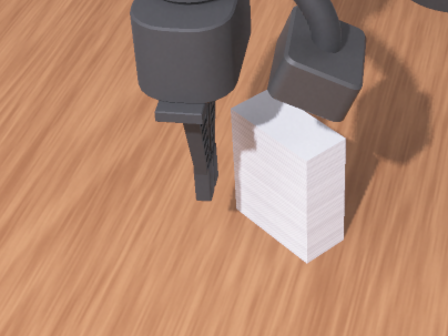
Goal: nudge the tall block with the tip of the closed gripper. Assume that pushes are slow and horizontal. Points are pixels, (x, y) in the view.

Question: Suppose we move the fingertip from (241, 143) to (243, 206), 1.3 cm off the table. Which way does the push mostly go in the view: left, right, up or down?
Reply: down

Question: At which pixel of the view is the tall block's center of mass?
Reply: (288, 175)

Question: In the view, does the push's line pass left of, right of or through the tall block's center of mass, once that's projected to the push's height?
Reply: Left of it

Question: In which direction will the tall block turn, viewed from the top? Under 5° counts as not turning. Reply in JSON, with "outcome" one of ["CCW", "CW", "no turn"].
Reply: {"outcome": "CCW"}
